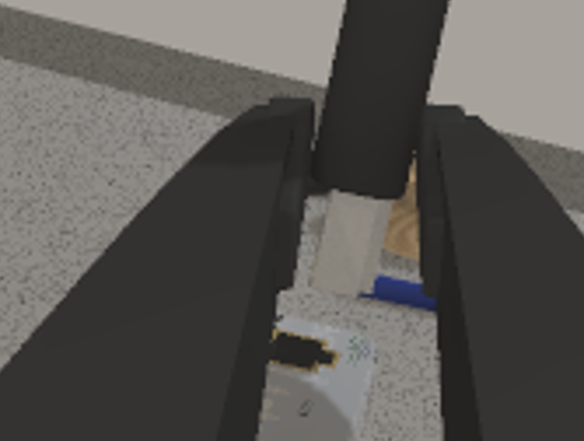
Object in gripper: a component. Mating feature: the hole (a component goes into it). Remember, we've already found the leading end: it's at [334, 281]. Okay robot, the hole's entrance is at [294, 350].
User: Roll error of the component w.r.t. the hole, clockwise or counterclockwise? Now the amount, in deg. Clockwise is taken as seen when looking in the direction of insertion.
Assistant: counterclockwise, 7°
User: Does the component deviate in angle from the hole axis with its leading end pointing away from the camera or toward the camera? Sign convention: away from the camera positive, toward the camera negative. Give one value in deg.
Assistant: 0
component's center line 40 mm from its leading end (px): [394, 12]
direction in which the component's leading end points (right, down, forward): [-0.21, 0.97, 0.14]
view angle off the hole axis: 69°
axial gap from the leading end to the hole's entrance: 10 mm
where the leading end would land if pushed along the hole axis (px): [321, 347]
